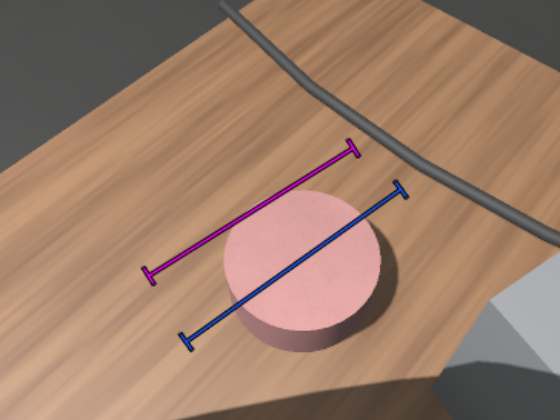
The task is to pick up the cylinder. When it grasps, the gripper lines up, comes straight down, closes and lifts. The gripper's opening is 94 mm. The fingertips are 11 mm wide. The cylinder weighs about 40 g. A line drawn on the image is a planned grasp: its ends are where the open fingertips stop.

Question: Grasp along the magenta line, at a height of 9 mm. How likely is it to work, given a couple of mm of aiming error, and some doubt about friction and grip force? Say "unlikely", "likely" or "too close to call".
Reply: unlikely
